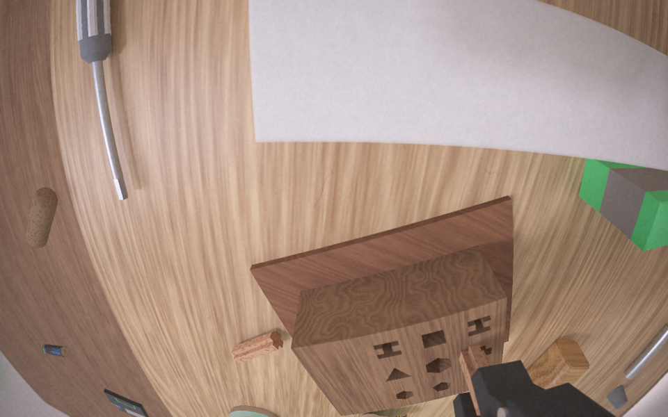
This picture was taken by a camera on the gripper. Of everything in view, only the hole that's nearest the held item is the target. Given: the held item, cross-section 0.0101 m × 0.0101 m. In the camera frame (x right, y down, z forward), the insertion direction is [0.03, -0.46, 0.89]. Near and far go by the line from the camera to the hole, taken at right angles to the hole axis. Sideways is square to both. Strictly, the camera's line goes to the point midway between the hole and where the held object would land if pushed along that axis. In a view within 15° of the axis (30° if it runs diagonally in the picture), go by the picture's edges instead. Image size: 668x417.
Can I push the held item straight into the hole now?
Not yet. Swing the held item's rear end 3° to the left and 15° further from the camera, pivoting on its tip. Twist it 19° anticlockwise, as seen from its rear end. Shift the held item 3.5 mm to the right and 4.3 mm further from the camera. Then slide it straight in.
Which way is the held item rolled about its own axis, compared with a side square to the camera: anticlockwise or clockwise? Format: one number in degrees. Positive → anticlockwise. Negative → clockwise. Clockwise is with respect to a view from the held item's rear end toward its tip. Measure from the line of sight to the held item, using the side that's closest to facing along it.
-30
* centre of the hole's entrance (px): (479, 354)
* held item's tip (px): (471, 355)
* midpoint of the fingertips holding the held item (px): (485, 382)
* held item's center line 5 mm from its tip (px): (474, 362)
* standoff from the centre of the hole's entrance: 1.6 mm
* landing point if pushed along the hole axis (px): (470, 352)
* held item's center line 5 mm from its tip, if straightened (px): (474, 364)
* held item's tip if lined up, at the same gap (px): (480, 357)
